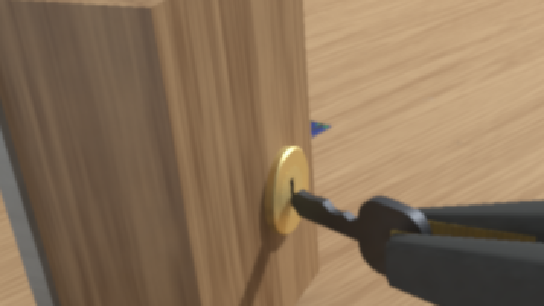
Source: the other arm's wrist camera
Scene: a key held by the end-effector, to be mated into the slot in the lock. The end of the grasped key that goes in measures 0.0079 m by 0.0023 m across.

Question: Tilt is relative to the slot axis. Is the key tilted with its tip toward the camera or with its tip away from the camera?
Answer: It's tilted 18° with its tip away from the camera.
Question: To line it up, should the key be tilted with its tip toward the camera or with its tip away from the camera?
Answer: Tilt it 18° with its tip toward the camera.
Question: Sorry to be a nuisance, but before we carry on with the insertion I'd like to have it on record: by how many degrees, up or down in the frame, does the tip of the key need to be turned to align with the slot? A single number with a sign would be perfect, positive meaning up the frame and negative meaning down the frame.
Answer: -11°
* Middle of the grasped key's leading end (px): (293, 198)
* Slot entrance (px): (292, 191)
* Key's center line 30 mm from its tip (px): (377, 233)
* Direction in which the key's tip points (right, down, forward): [-0.72, -0.37, 0.59]
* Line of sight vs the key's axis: 50 deg
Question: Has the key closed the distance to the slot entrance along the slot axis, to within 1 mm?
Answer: Yes
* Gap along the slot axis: 0.6 mm
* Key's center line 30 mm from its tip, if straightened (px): (397, 214)
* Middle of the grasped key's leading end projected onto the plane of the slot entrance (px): (291, 198)
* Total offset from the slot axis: 2.0 mm
